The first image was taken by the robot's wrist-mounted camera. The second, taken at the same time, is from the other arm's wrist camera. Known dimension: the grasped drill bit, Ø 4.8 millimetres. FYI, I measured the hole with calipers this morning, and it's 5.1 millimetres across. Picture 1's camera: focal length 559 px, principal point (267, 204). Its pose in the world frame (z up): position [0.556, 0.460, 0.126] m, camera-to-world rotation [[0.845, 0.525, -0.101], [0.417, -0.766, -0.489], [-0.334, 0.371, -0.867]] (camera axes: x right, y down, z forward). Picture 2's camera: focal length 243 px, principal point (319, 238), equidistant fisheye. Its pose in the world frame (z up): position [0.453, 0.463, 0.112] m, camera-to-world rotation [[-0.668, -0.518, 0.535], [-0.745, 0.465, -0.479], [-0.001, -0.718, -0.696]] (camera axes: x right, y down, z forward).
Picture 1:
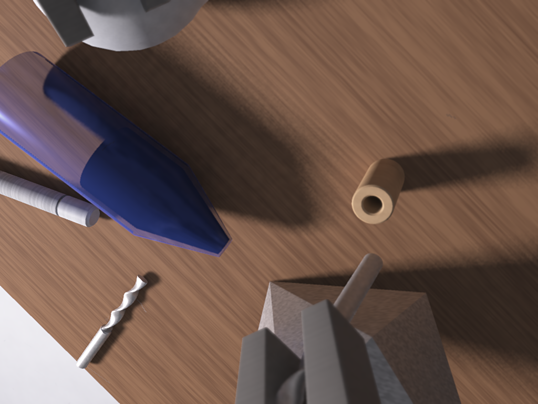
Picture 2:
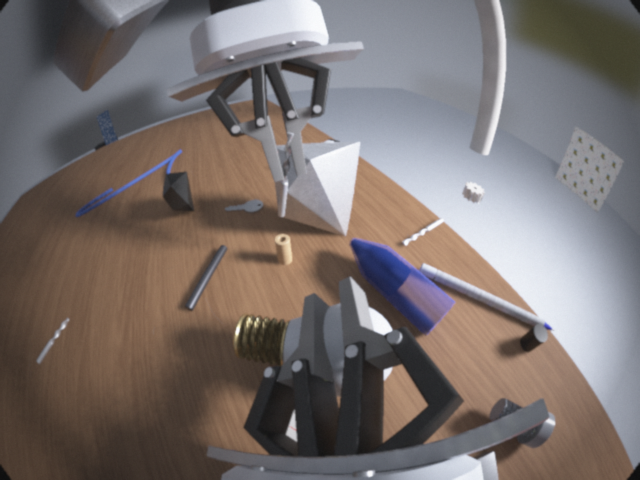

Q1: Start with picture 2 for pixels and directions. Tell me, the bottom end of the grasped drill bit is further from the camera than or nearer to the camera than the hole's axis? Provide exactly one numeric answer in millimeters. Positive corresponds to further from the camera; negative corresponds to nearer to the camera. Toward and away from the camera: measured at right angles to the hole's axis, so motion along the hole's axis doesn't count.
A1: 9
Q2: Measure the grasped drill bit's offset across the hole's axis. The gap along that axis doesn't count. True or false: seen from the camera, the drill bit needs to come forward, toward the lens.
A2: True
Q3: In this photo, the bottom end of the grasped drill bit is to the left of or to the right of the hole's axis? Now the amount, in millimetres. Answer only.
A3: right, 2 mm
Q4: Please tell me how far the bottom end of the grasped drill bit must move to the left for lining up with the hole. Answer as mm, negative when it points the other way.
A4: 2
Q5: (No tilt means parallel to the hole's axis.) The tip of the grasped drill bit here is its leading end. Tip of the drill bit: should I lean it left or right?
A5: Right.
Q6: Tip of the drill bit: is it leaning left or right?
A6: Left.
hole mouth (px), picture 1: (372, 205)
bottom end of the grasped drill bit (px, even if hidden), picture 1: (373, 260)
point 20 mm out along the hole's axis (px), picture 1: (357, 237)
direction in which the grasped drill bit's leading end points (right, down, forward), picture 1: [0.46, -0.44, 0.77]
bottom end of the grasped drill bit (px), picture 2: (281, 215)
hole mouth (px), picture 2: (282, 239)
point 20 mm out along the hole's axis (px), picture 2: (278, 217)
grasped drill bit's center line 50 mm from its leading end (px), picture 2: (288, 149)
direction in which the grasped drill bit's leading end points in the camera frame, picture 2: [-0.17, 0.74, 0.66]
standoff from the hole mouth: 15 mm
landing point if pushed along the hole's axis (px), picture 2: (283, 230)
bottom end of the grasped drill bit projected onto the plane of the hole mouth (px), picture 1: (383, 235)
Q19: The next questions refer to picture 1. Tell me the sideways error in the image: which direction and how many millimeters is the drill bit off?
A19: Right, 6 mm
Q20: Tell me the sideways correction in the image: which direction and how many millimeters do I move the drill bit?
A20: Left, 6 mm
